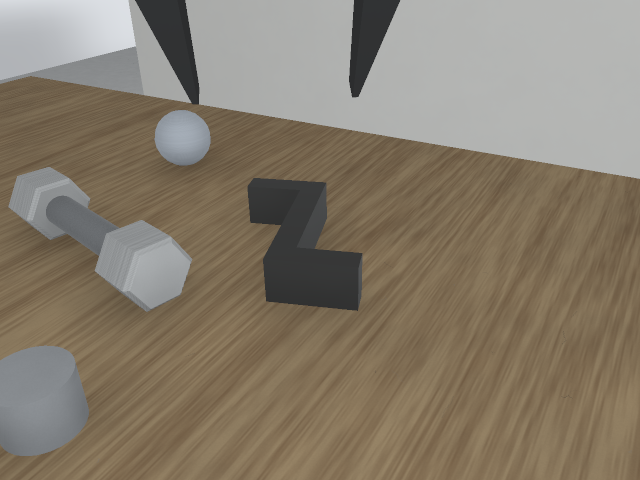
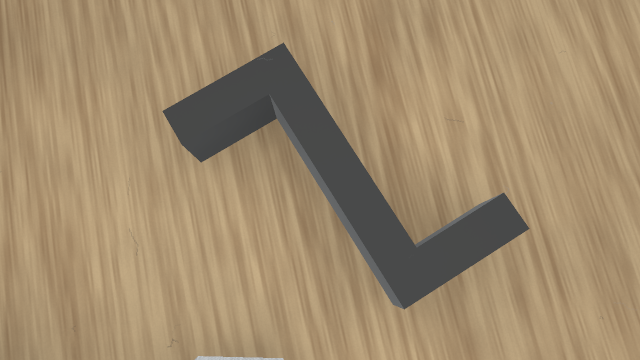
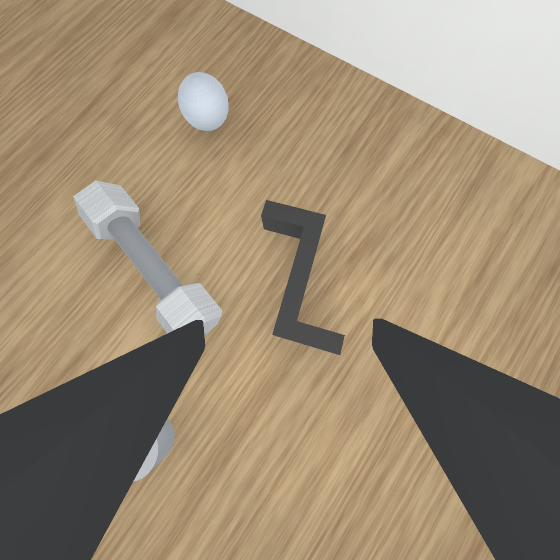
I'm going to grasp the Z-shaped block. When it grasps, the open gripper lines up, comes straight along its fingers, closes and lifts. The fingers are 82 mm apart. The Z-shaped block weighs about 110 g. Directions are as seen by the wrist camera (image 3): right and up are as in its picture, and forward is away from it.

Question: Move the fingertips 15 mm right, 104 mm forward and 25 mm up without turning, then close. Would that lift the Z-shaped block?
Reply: No
